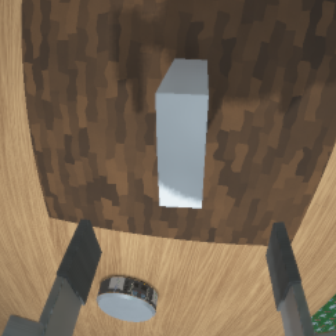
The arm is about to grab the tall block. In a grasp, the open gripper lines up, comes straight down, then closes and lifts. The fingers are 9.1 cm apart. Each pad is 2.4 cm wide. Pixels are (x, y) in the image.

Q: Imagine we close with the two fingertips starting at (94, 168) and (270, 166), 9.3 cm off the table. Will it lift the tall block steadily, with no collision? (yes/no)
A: no
